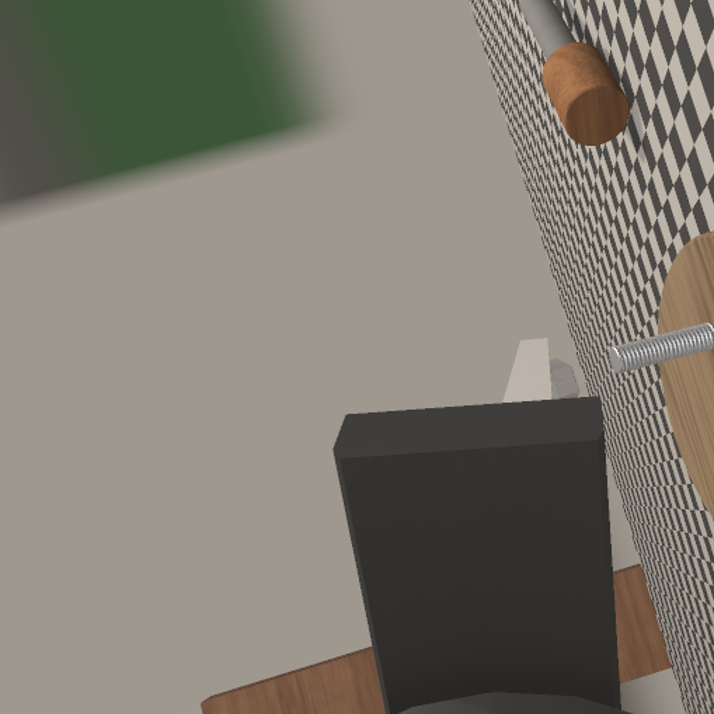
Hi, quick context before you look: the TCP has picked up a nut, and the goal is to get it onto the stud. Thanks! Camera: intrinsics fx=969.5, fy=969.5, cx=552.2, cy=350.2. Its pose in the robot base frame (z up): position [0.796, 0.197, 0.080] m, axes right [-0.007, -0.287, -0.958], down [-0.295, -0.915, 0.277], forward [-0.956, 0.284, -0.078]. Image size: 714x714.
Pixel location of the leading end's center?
(566,383)

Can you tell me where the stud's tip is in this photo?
(614,360)

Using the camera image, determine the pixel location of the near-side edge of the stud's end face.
(619,359)

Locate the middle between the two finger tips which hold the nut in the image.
(538,384)

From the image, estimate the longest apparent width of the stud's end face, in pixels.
28

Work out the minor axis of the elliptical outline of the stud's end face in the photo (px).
10

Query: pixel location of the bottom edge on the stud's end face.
(618,373)

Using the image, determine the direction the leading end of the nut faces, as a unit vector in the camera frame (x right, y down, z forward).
[0.86, -0.23, 0.46]

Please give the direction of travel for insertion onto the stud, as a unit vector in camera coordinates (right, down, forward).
[0.92, -0.23, 0.31]

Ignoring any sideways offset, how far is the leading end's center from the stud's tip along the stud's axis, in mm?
11 mm

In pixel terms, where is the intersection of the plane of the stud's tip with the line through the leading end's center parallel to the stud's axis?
(616,370)

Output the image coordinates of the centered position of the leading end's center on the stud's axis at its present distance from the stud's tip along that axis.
(564,373)

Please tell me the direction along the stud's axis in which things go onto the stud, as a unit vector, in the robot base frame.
[-0.23, 0.03, -0.97]

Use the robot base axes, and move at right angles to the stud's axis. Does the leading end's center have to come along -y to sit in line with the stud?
No

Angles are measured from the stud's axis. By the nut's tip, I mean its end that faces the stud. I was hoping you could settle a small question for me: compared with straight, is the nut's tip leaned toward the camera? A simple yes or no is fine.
No

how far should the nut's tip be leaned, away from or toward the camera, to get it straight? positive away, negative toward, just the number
-9.2°

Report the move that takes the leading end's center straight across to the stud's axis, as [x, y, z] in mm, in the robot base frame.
[0.8, 2.0, -0.1]

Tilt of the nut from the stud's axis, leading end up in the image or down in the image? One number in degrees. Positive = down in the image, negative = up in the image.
-1.0

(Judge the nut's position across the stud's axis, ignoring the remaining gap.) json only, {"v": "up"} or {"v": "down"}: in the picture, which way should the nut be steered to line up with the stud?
{"v": "up"}

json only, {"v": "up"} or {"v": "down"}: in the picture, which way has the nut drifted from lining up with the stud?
{"v": "down"}

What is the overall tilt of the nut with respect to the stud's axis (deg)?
9.3
